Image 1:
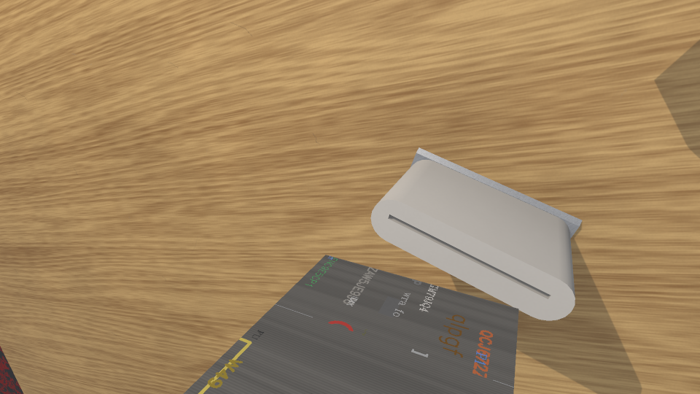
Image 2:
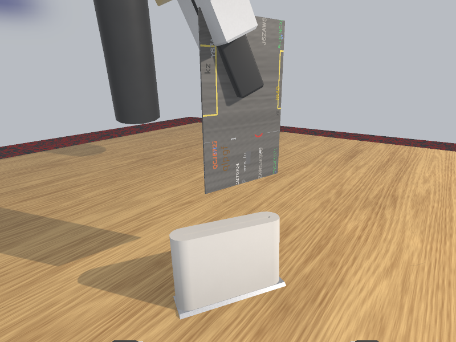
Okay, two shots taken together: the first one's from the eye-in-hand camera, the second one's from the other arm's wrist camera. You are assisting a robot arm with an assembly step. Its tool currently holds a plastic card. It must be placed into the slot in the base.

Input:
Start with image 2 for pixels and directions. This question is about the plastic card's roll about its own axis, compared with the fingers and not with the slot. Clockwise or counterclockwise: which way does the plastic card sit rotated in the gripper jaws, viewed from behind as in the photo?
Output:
Counterclockwise
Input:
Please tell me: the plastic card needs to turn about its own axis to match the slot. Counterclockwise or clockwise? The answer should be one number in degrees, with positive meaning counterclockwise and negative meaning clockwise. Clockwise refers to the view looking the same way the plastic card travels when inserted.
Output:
-15.4
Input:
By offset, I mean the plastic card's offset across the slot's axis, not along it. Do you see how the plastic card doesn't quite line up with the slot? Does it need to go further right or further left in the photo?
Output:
It needs to go further left.
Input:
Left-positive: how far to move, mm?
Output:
9.9 mm
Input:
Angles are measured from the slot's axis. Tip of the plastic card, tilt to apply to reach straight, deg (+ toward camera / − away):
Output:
4.0°
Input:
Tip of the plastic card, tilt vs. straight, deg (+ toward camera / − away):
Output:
-4.0°
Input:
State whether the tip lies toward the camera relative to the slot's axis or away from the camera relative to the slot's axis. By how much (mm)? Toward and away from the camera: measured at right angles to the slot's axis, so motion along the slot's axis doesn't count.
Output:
away, 3.5 mm
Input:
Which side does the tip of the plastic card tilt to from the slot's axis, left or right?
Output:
left
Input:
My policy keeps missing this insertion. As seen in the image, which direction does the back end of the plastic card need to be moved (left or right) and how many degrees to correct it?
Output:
Left, 1.9 degrees
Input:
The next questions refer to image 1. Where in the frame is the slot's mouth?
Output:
[464, 254]
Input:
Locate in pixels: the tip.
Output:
[413, 280]
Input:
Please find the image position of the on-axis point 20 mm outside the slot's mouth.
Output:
[451, 290]
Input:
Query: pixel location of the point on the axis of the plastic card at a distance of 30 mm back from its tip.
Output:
[376, 351]
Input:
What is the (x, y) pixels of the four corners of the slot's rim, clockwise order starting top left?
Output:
[391, 215], [548, 294], [545, 298], [389, 219]
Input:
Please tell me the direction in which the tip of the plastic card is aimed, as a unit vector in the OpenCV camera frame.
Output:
[0.40, -0.32, 0.86]
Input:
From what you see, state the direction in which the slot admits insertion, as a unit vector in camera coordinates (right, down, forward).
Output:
[0.42, -0.38, 0.82]
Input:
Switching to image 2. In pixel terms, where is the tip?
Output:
[244, 182]
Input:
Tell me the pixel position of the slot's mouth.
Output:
[229, 225]
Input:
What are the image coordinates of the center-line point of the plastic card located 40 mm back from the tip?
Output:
[245, 111]
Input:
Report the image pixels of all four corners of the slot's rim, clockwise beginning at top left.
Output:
[183, 234], [268, 216], [269, 217], [184, 235]
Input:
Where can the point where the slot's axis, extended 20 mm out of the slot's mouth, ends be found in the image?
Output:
[227, 192]
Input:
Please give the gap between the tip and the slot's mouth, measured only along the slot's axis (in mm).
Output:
24.7 mm
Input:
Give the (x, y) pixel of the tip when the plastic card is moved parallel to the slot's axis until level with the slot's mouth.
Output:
[245, 222]
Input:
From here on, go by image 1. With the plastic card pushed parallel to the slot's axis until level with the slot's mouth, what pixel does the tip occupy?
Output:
[435, 238]
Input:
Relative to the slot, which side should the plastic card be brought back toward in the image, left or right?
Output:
Right
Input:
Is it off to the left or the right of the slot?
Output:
left
